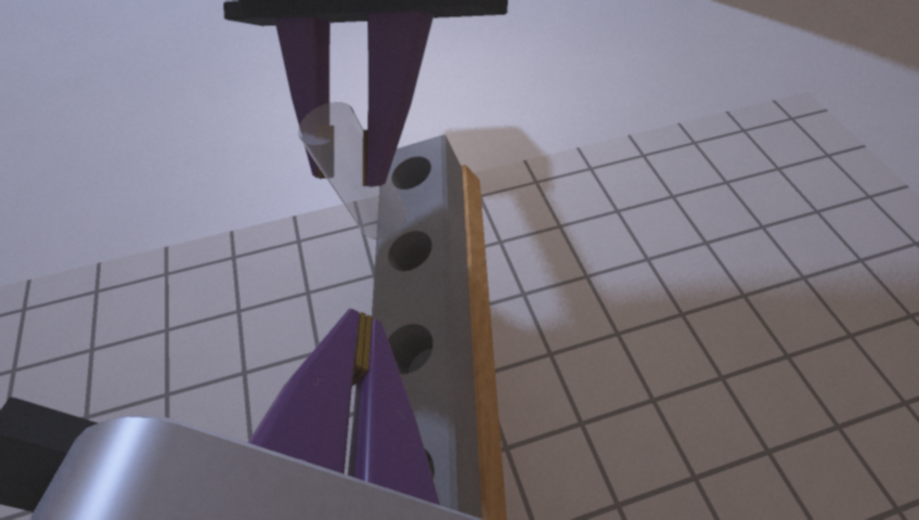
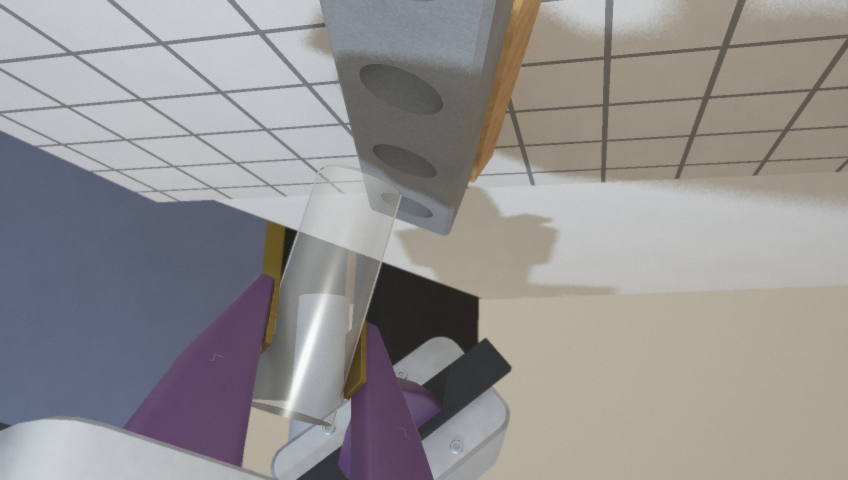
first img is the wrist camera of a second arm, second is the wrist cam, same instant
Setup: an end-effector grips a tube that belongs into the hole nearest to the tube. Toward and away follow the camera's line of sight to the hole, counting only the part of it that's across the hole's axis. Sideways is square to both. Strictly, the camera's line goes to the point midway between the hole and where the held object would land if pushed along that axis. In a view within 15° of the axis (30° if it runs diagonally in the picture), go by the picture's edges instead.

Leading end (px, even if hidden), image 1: (384, 220)
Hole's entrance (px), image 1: (409, 250)
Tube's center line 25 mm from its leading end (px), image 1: (358, 177)
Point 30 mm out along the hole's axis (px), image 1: (376, 206)
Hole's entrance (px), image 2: (401, 90)
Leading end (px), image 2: (361, 180)
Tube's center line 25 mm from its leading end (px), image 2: (325, 291)
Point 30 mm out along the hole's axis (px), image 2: (349, 211)
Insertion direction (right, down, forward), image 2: [0.35, -0.91, 0.23]
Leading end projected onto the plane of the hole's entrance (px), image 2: (398, 91)
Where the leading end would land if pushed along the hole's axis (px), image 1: (408, 252)

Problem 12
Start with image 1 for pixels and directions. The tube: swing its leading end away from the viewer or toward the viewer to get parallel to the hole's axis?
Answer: Toward

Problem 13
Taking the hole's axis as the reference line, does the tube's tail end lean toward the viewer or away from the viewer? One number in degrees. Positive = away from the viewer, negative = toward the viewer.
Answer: -3

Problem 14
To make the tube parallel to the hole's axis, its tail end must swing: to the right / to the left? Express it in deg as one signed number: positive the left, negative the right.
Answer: 4
